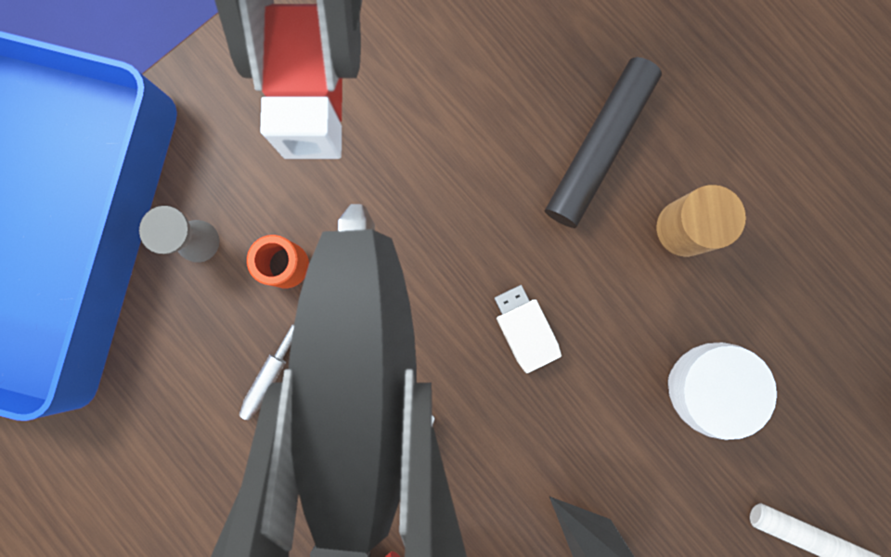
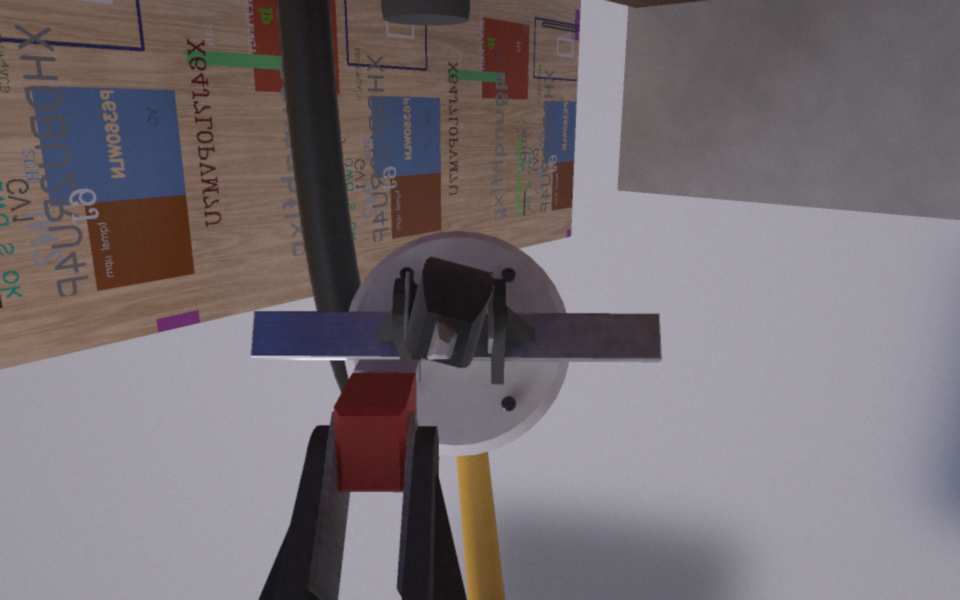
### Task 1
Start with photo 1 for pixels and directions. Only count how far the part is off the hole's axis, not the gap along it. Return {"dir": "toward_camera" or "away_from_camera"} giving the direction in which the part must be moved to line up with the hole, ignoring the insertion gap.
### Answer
{"dir": "toward_camera"}

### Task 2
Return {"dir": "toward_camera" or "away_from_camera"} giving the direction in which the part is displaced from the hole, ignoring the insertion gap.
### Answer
{"dir": "away_from_camera"}

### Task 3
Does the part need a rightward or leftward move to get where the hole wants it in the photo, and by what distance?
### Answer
Leftward, 10.3 mm

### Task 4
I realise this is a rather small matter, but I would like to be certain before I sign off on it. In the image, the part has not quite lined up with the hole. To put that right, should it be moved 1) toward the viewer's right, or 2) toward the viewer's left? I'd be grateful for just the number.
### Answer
2
